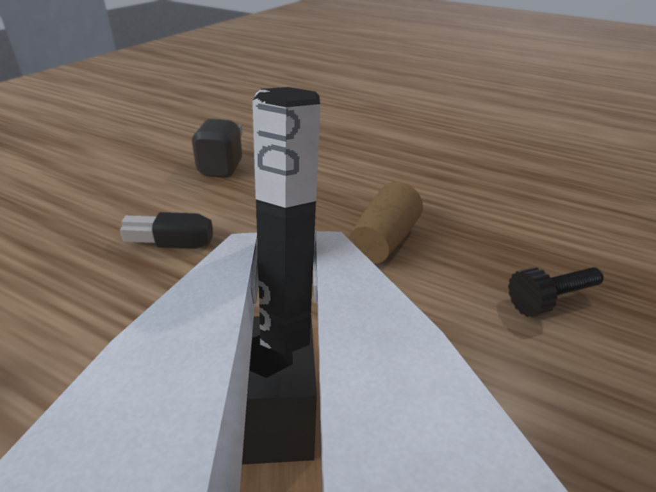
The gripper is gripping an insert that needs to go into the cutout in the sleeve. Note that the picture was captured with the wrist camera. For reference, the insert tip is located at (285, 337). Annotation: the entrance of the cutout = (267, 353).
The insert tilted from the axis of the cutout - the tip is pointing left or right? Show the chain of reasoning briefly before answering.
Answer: Tip at (285, 337)
50 mm back along its center line: (287, 140)
If it were straight, that would be at (280, 152)
The difference has a component of 8.3 px right
At about 5.42 px/mm, that's 8.3 / 5.42 = 1.5 mm
Its top leans asin(1.5 / 50) = 2° that way, so its tip points left
Answer: left
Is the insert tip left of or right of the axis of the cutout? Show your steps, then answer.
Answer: Tip at (285, 337), cutout at (267, 353)
Gap along the axis ≈ 10.9 mm
Pushed straight in, it lands at (286, 364)
Its miss has a component of 18.9 px right
Scale that way ≈ 3.79 px/mm
Offset = 18.9 / 3.79 = 5.0 mm
Answer: right
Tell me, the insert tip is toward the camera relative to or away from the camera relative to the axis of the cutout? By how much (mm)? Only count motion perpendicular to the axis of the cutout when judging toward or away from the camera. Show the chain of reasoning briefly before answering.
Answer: Tip at (285, 337), cutout at (267, 353)
Gap along the axis ≈ 10.9 mm
Pushed straight in, it lands at (286, 364)
Its miss has a component of 13.2 px toward the camera
Scale that way ≈ 3.04 px/mm
Offset = 13.2 / 3.04 = 4.3 mm
Answer: toward, 4.3 mm
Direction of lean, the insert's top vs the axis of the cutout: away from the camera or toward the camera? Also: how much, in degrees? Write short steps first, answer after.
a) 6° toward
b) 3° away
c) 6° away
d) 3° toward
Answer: If it were straight, the insert would be seen about 41° from end-on
It's seen about 47° from end-on
Its top leans 47 - 41 = 6° away from the camera, so its tip points toward the camera
Answer: c
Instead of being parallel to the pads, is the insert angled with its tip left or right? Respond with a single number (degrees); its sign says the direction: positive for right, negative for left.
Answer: -3
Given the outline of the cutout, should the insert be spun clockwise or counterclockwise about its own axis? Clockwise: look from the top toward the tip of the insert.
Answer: counterclockwise
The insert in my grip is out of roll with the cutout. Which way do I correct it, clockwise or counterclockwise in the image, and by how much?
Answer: Counterclockwise, by 2°.
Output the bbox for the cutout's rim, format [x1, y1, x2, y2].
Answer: [240, 332, 292, 376]
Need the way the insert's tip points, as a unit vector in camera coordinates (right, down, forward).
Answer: [-0.05, 0.86, 0.51]
